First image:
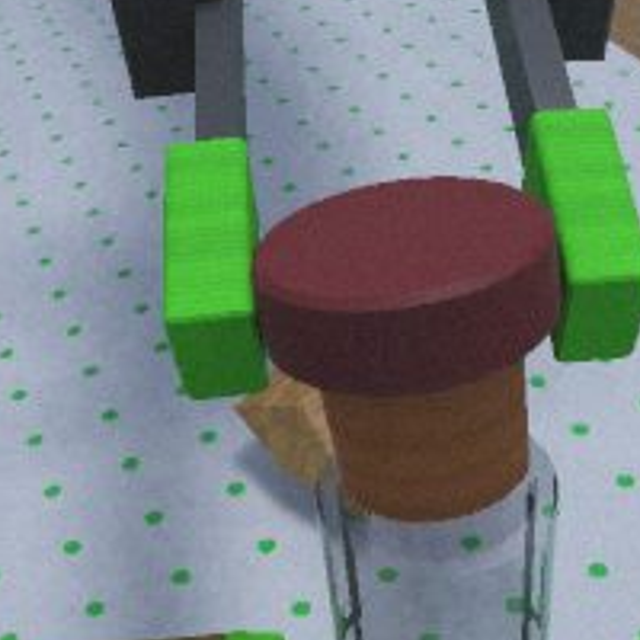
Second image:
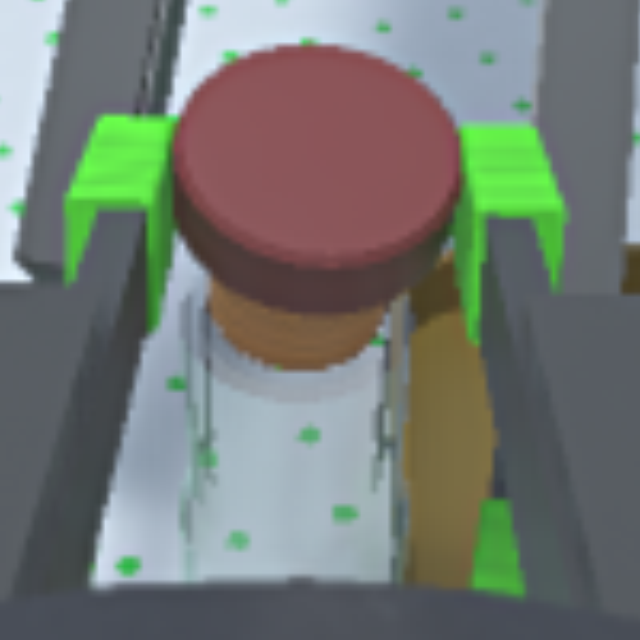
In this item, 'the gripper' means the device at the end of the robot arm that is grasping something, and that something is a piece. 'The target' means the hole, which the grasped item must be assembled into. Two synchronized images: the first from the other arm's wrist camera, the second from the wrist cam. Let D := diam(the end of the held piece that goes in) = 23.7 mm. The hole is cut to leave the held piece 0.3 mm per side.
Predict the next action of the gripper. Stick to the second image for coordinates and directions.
Tilt the piece's top 5 degrees to the left and 10 degrees further from the camera, pivoting on its leading end. Then slide it straight in.
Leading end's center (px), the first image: (436, 465)
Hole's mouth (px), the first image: (437, 486)
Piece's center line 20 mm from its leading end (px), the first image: (412, 317)
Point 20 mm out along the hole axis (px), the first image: (432, 357)
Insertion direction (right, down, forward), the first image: [0.02, 0.73, 0.68]
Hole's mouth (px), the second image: (296, 317)
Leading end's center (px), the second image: (297, 297)
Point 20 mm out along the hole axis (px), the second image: (298, 201)
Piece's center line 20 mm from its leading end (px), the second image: (312, 200)
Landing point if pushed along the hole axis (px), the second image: (296, 317)
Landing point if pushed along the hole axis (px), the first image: (437, 486)
